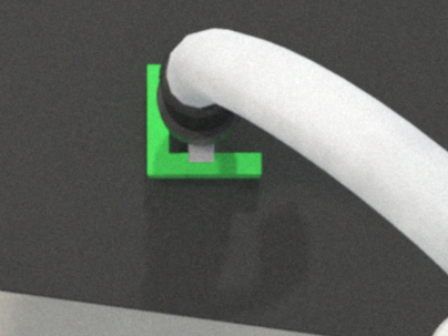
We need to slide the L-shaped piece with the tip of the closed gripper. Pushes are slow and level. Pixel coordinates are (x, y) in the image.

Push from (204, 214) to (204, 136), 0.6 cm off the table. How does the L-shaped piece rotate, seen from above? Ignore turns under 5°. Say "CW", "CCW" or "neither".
CCW

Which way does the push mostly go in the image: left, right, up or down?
up
